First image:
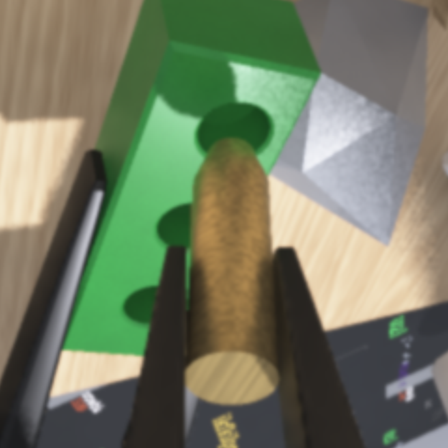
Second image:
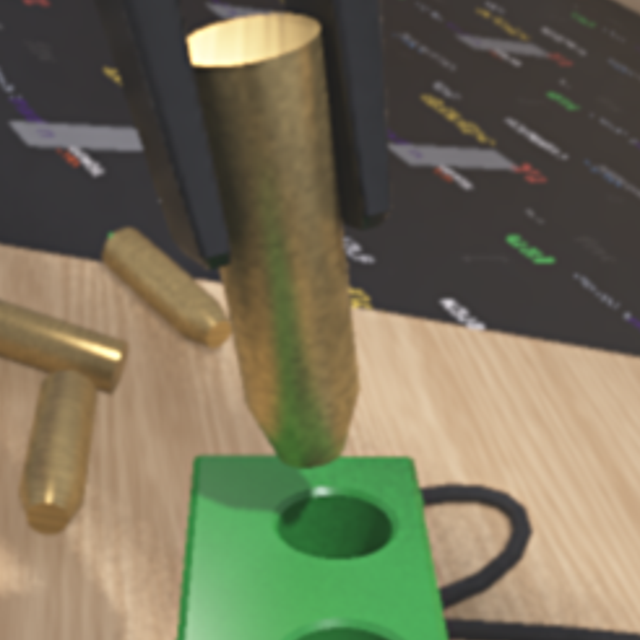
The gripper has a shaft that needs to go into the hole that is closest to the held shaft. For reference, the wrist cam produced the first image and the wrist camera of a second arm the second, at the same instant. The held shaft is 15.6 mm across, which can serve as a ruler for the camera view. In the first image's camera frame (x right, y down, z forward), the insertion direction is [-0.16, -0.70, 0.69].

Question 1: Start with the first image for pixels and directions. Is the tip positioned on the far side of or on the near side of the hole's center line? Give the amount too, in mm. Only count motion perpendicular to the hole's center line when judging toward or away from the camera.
4 mm to the near side
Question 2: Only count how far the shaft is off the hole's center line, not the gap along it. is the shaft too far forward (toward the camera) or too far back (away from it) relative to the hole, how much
too far forward, 4 mm
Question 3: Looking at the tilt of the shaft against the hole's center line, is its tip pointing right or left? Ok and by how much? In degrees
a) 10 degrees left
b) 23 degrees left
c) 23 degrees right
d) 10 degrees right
d
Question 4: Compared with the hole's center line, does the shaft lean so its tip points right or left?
Right
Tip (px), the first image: [231, 155]
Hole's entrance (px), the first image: [234, 134]
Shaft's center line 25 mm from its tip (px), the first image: [231, 244]
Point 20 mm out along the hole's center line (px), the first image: [251, 197]
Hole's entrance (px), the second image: [335, 521]
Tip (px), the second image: [310, 447]
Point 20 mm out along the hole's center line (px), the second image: [341, 397]
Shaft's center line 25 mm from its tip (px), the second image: [286, 285]
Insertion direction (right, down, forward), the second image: [-0.01, 0.79, 0.61]
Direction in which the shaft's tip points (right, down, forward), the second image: [0.15, 0.75, 0.65]
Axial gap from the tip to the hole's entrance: 11 mm
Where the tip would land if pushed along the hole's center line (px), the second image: [308, 511]
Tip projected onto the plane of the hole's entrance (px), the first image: [222, 122]
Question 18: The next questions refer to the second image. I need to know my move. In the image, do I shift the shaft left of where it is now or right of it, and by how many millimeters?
Right of it, 4 mm
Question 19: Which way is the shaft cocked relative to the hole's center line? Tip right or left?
Right
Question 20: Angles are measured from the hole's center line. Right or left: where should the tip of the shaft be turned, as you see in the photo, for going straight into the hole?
left
